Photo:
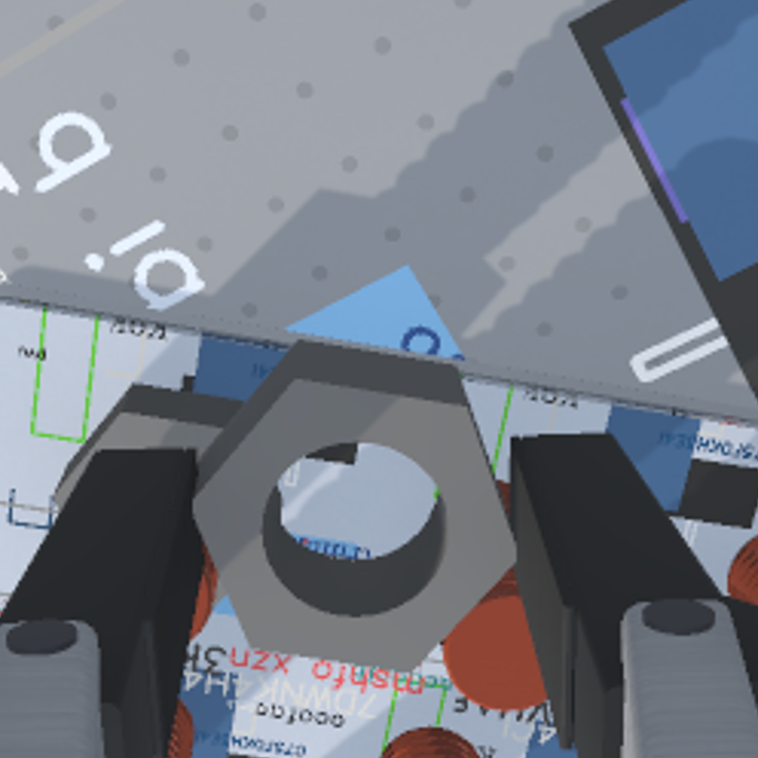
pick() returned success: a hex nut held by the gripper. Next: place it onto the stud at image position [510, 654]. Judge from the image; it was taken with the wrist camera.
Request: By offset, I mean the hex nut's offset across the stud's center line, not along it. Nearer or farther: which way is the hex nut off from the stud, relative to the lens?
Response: Nearer
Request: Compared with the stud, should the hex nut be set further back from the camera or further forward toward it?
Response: Further back
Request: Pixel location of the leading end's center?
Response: (353, 480)
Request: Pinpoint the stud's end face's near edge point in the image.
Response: (502, 597)
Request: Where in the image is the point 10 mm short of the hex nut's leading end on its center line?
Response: (354, 517)
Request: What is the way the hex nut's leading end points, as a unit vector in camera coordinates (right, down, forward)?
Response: [0.01, -0.39, 0.92]
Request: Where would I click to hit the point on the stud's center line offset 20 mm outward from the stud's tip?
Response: (529, 735)
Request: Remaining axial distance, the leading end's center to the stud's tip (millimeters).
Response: 23.9 mm
